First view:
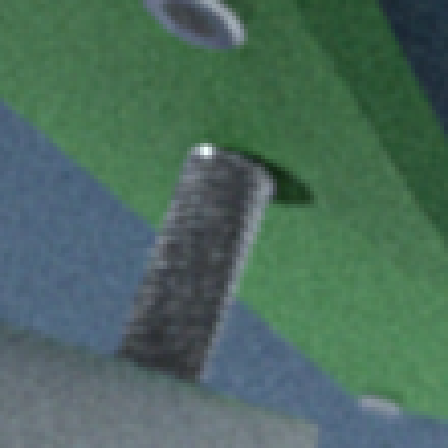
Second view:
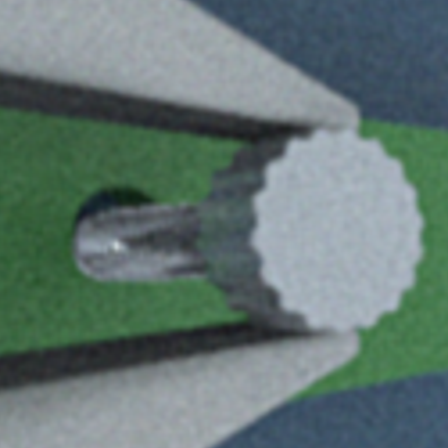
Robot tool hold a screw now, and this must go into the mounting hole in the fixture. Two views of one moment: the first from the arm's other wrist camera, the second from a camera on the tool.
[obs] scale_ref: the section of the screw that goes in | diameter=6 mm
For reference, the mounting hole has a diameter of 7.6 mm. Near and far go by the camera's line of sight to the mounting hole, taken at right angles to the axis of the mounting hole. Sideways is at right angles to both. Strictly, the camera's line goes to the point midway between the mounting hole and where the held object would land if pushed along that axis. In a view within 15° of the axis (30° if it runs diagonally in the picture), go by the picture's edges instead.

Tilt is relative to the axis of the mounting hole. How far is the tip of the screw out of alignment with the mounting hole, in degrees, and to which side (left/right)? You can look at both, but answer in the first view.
2 degrees, left

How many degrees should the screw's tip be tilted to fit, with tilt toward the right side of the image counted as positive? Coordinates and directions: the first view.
2°

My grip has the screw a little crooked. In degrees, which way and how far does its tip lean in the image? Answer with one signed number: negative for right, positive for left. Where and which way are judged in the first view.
2°

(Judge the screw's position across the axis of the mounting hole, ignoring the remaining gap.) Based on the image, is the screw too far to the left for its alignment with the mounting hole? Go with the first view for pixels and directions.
Yes

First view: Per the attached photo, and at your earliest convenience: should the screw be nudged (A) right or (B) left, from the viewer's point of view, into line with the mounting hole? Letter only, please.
A

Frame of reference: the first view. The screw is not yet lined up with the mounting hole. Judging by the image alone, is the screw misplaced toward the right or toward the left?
Toward the left
